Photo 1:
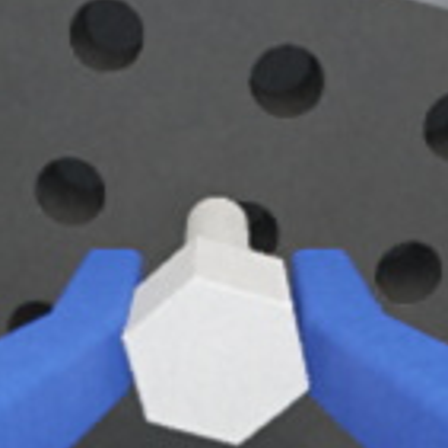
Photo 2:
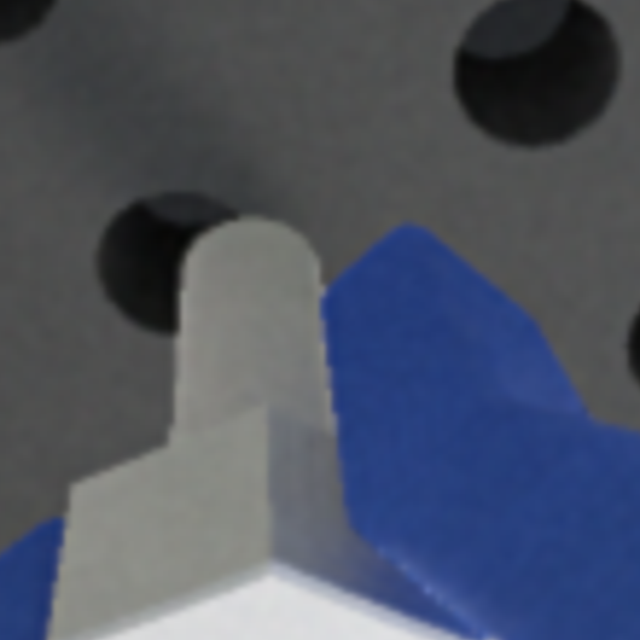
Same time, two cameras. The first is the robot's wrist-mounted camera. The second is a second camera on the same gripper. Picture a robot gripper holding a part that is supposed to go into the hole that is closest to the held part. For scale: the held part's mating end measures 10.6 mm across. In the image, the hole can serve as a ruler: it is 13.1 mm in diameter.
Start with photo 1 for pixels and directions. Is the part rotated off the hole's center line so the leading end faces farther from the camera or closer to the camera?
farther
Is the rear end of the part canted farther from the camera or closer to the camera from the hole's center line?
closer
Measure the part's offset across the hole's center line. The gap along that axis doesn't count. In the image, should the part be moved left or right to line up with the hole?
Right
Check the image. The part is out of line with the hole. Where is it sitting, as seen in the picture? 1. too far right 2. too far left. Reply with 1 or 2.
2
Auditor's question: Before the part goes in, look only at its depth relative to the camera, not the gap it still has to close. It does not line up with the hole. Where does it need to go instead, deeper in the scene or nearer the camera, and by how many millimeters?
Deeper in the scene, 3.8 mm
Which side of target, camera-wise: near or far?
Near.
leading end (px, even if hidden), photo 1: [216, 225]
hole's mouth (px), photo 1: [243, 236]
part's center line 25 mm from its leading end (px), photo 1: [216, 278]
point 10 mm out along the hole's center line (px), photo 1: [245, 257]
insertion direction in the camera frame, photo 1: [-0.02, -0.22, 0.97]
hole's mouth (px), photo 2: [177, 266]
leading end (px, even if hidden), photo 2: [251, 274]
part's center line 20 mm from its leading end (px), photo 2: [254, 406]
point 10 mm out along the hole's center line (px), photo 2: [168, 322]
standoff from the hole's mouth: 3.5 mm
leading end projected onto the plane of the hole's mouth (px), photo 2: [252, 255]
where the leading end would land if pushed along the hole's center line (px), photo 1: [216, 218]
